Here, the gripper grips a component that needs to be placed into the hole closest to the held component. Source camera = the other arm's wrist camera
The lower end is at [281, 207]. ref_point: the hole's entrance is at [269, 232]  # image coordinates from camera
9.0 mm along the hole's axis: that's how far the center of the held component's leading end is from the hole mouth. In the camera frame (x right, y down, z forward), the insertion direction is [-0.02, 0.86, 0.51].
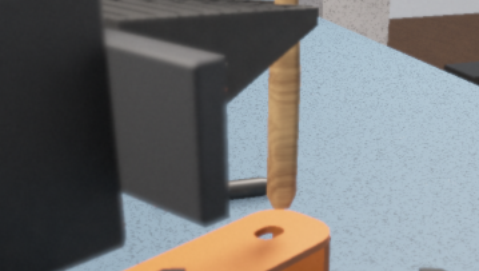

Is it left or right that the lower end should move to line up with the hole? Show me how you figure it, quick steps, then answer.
Lower end at [281, 207], hole at [269, 232]
Gap along the axis ≈ 9.0 mm
Pushed straight in, it lands at [281, 234]
Its miss has a component of 12.0 px right
Scale that way ≈ 3.31 px/mm
Offset = 12.0 / 3.31 = 3.6 mm
Answer: Left

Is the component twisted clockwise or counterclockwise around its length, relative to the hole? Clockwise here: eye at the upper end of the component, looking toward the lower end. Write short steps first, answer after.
Across its lower end, its midline runs from [272, 207] to [289, 206]
Matched to the hole, that would run from [275, 209] to [287, 204]
So it's rolled about 30° clockwise
Answer: Clockwise

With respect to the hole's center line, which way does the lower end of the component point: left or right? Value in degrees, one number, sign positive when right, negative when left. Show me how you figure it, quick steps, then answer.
Lower end at [281, 207]
30 mm back along its center line: [283, 106]
If it were straight, that would be at [281, 106]
The difference has a component of 2.3 px right
At about 3.63 px/mm, that's 2.3 / 3.63 = 0.6 mm
Its upper end leans asin(0.6 / 30) = 1° that way, so its lower end points left
Answer: -1

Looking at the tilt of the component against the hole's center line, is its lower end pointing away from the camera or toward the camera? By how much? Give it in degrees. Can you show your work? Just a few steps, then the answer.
Lower end at [281, 207]
30 mm back along its center line: [283, 106]
If it were straight, that would be at [281, 106]
The difference has a component of 0.4 px away from the camera
At about 1.06 px/mm, that's 0.4 / 1.06 = 0.4 mm
Its upper end leans asin(0.4 / 30) = 1° that way, so its lower end points toward the camera
Answer: 1° toward

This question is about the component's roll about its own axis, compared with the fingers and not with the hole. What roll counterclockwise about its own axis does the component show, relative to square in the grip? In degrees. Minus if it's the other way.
-30
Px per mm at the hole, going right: 3.3
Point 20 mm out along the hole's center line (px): [268, 169]
